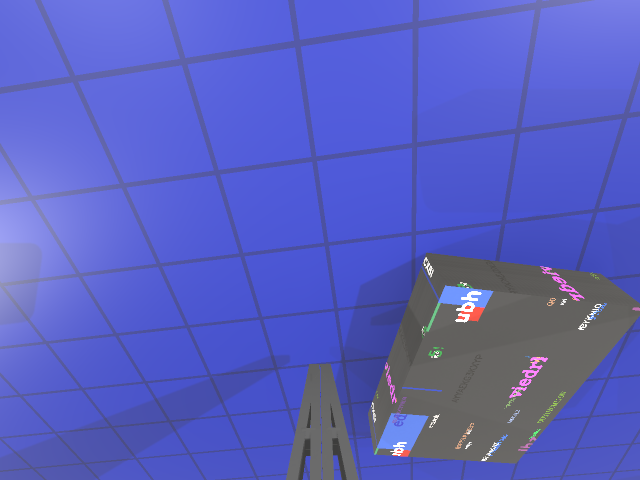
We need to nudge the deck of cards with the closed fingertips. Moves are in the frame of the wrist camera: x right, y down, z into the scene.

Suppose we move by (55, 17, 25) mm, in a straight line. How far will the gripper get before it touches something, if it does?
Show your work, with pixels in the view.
Path of the gripper's tip: (319, 367) to (441, 383)
Height above the table: 14 mm to 1 mm
After 27 mm, a finger hits the deck of cards at (395, 403).
Answer: About 27 mm

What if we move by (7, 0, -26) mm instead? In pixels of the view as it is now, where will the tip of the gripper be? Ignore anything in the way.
(345, 402)
